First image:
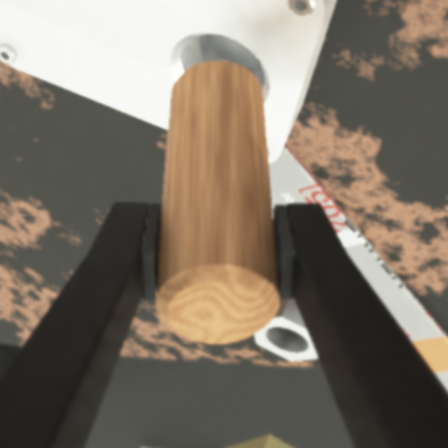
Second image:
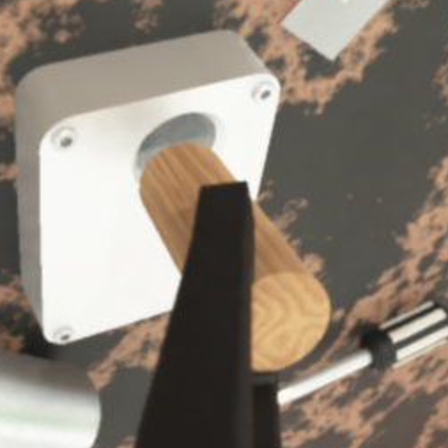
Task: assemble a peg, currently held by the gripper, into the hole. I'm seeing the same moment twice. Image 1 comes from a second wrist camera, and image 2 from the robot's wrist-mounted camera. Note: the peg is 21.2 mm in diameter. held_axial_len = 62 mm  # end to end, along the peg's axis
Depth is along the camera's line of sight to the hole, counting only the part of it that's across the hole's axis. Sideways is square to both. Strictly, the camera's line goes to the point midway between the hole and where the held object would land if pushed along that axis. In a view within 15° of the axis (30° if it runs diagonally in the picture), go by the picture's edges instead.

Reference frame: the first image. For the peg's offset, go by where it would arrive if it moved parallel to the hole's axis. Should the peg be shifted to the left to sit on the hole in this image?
Yes
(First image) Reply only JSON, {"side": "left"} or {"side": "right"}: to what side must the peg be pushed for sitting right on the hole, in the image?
{"side": "left"}
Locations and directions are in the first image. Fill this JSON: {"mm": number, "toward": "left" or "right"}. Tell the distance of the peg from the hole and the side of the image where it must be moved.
{"mm": 1.7, "toward": "left"}
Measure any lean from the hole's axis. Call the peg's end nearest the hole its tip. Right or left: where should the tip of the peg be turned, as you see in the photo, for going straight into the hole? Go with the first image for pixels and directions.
right
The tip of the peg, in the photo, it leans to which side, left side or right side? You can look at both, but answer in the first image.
left
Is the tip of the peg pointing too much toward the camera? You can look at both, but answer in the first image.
No
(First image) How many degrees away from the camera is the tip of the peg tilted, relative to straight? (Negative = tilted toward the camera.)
15°
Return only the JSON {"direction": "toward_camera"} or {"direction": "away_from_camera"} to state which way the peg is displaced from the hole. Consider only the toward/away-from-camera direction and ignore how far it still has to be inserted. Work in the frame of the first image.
{"direction": "toward_camera"}
